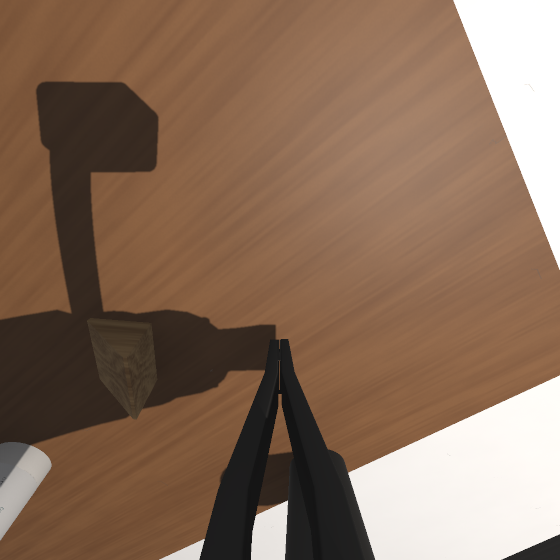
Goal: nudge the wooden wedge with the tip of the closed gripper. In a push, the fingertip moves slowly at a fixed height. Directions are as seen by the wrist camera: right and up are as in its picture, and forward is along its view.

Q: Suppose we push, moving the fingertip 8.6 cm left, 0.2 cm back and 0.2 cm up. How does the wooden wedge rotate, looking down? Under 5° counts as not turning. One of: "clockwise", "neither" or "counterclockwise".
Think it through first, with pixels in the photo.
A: The push goes from [279, 355] to [123, 352].
In the photo, it goes mostly left.
The center of mass is at [125, 362]. Projected to the push's height, it's at [120, 369].
The push's line passes above the center of mass.
Pushing left, above the center of mass, turns it counterclockwise.
Answer: counterclockwise

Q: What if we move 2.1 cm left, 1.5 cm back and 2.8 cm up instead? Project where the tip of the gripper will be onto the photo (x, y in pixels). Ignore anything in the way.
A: [237, 309]

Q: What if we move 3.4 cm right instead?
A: [339, 355]

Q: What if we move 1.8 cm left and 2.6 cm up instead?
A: [246, 308]
